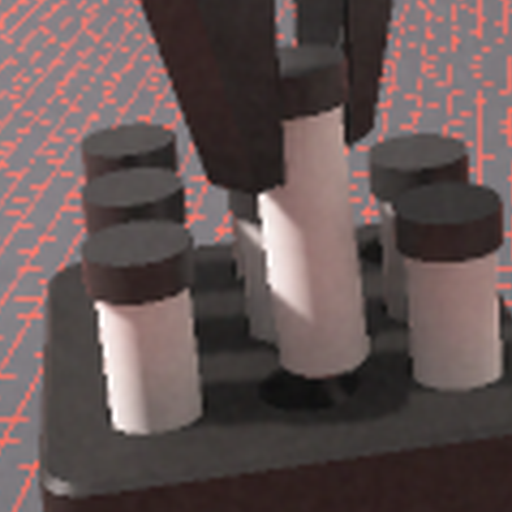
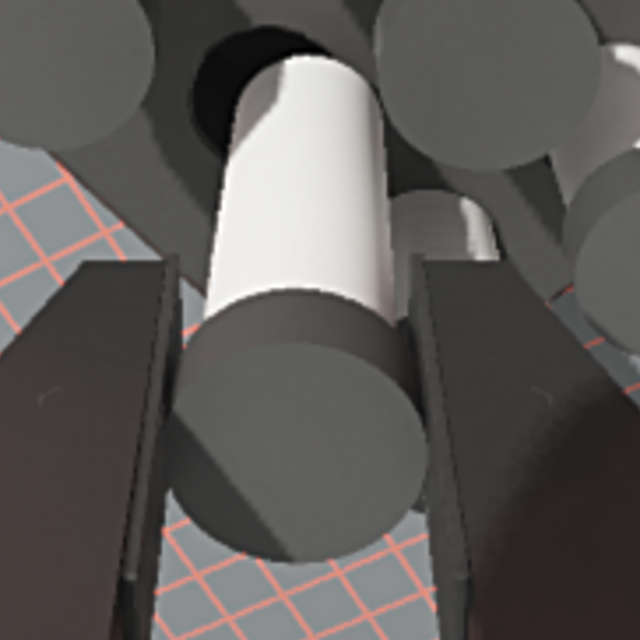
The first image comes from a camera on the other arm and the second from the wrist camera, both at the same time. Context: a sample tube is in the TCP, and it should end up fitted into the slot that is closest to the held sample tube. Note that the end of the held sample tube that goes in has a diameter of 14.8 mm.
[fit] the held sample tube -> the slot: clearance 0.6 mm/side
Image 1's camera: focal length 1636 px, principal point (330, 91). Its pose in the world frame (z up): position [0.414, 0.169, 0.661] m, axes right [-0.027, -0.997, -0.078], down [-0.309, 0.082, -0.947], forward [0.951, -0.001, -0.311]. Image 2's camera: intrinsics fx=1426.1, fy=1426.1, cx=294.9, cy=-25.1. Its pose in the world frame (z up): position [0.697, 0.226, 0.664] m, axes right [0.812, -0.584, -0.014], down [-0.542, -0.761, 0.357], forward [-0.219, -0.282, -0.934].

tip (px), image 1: (324, 359)
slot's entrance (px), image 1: (308, 385)
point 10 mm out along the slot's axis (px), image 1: (303, 330)
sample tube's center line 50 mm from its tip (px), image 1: (290, 74)
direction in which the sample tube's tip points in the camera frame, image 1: [0.11, 0.95, 0.31]
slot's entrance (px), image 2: (269, 101)
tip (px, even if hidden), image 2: (309, 120)
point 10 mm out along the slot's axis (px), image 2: (265, 146)
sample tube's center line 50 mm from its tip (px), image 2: (295, 435)
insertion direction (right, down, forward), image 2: [0.01, -0.36, 0.93]
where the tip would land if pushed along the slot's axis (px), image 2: (309, 107)
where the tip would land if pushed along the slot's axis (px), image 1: (326, 375)
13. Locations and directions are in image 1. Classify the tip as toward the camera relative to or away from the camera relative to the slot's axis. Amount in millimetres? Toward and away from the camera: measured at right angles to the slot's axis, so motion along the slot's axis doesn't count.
away, 3 mm
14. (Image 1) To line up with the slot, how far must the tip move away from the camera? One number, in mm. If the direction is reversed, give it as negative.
-3
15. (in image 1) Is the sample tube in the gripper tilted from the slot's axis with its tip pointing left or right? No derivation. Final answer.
right
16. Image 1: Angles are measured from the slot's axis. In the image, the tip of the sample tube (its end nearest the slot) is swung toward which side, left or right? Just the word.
right
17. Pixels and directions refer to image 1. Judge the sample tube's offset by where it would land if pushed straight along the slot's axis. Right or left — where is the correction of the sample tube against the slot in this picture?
Left
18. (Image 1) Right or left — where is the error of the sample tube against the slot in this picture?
Right
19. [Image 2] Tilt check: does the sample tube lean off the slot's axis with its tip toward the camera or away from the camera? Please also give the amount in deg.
away, 1.5°
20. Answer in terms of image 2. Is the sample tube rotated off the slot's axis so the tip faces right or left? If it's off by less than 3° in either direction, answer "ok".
ok
